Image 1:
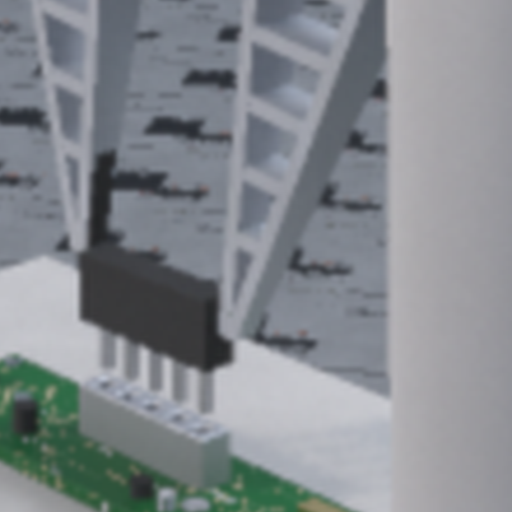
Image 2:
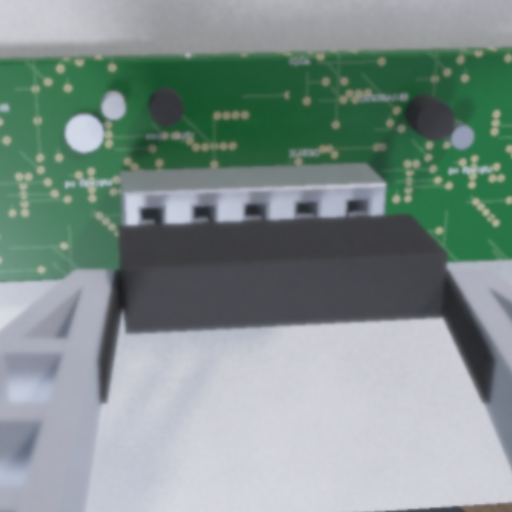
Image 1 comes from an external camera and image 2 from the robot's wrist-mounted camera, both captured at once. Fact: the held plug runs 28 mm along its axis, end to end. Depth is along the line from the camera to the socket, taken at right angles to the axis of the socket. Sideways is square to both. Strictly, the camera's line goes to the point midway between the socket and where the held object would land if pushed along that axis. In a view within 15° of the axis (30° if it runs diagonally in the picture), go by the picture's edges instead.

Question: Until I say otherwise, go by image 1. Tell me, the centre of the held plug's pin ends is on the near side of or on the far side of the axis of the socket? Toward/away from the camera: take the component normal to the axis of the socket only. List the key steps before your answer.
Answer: Image 1: leading end at (156, 389), socket at (152, 405)
Image 2: leading end at (252, 223), socket at (256, 215)
Let g be the gap along the axis, d the offset away from image 1's camera, and s the offset to the right in image 1
s ≈ 0.8 mm
In image 1 it looks 3.3 mm out along the axis: 0.91 g + 0.41 d = 3.3
In image 2 it looks 0.8 mm out along the axis: 0.34 g + 0.88 d + 0.34 s = 0.8
Solving: g = 4.1 mm, d = -1.0 mm
So: Near side
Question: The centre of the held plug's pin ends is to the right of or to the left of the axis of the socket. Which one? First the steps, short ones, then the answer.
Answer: Leading end at (156, 389), socket at (152, 405)
Gap along the axis ≈ 4.1 mm
Pushed straight in, it lands at (156, 406)
Its miss has a component of 3.5 px right
Scale that way ≈ 4.56 px/mm
Offset = 3.5 / 4.56 = 0.8 mm
So: Right
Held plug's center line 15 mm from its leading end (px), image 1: (155, 326)
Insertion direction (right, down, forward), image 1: [0.03, 0.95, 0.33]
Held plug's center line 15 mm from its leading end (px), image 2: (269, 258)
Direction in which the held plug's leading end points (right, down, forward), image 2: [-0.12, -0.39, 0.91]
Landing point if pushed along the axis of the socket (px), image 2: (248, 215)
